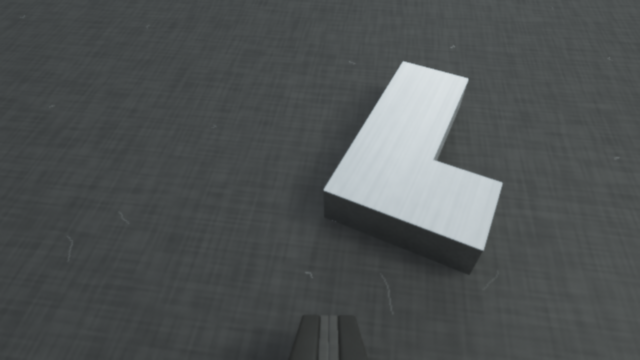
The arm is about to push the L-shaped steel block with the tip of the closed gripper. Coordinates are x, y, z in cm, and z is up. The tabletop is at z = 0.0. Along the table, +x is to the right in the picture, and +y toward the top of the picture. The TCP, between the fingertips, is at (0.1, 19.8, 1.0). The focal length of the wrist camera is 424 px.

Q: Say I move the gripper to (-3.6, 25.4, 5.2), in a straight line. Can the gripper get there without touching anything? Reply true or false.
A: true
